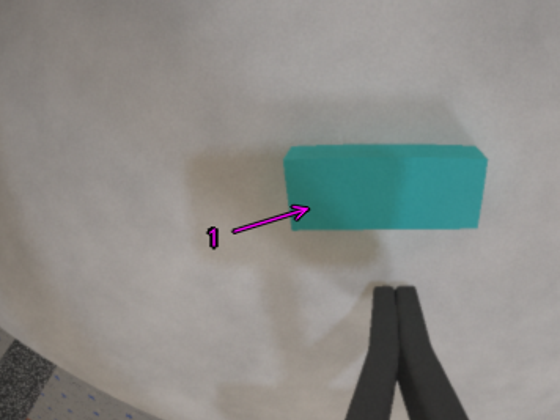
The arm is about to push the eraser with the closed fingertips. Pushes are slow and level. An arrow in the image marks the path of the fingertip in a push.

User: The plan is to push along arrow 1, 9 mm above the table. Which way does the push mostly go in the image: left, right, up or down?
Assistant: right

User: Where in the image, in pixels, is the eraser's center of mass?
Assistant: (385, 186)

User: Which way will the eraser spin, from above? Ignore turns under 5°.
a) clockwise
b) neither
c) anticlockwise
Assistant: b
